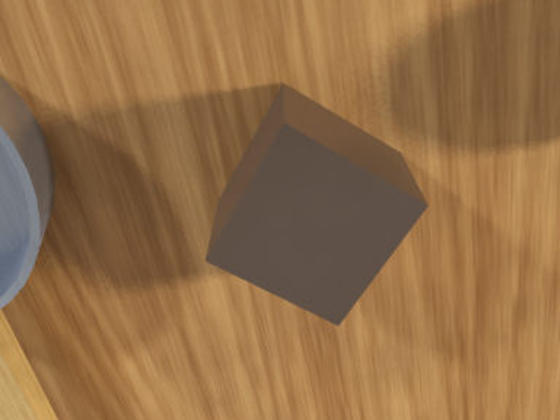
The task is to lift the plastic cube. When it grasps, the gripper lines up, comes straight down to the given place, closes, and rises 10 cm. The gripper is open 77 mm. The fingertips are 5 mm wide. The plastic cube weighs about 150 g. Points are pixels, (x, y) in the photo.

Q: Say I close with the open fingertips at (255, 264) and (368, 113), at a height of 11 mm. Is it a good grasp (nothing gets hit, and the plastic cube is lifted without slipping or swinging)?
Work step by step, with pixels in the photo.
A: Way in: clear.
The fingers overlap it by 44 mm from their tips.
Width at the pads: 54 mm
Once gripped, the pads press on it head-on.
Weight: about 150 g
Center of mass: (310, 202), 2 mm horizontally from the middle of where it's gripped
The pads can hold that.
Answer: Yes
